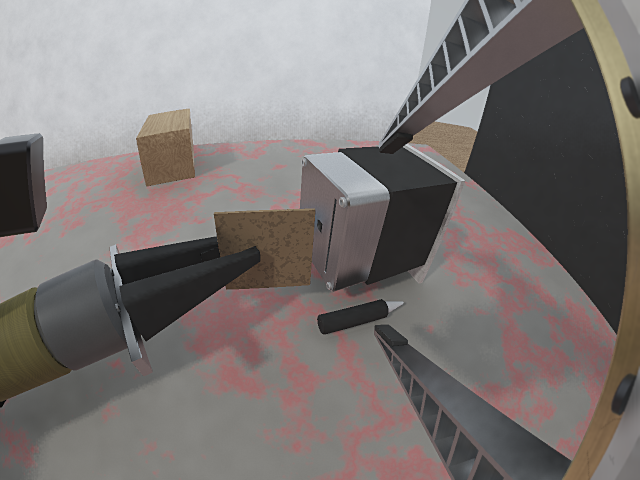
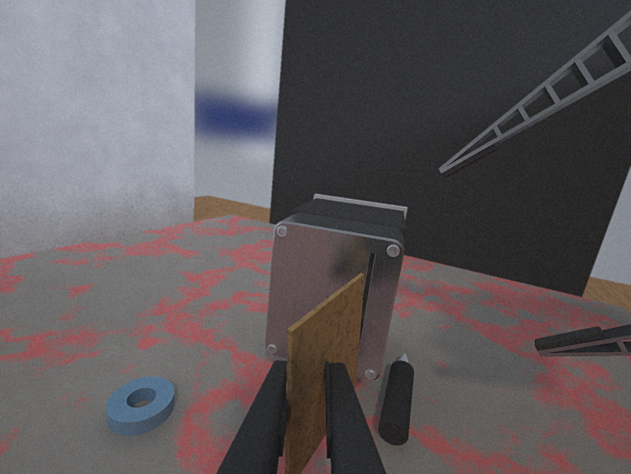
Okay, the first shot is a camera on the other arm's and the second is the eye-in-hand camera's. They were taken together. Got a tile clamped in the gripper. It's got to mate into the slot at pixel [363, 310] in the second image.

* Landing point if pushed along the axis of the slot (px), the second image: (360, 320)
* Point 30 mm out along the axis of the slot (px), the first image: (288, 248)
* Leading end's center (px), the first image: (312, 250)
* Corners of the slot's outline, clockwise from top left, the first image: (334, 198), (336, 200), (325, 272), (324, 270)
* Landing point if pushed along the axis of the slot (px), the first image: (328, 246)
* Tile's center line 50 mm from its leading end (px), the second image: (307, 393)

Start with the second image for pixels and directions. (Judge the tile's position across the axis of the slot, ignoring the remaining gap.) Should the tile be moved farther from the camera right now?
No

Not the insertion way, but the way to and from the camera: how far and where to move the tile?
6.5 mm closer to the camera

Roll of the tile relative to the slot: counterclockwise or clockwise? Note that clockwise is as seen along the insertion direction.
Counterclockwise

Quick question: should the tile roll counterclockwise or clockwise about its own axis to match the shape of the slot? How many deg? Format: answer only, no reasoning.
Clockwise, 4.6°
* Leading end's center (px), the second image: (358, 332)
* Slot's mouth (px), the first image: (329, 239)
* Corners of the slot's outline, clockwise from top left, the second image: (370, 253), (374, 254), (356, 361), (352, 359)

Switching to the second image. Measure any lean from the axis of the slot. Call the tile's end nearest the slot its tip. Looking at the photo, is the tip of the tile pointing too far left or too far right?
It's pointing too far right.

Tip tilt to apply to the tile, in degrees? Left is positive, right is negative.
+15.3°
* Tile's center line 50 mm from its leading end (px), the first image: (238, 253)
